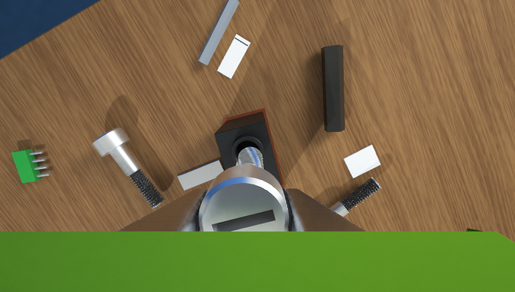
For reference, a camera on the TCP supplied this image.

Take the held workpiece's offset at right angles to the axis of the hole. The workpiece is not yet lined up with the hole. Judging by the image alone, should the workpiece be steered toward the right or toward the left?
Toward the left

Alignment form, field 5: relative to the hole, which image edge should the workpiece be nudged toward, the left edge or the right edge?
Left edge

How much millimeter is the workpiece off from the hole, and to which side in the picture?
2.3 mm to the right
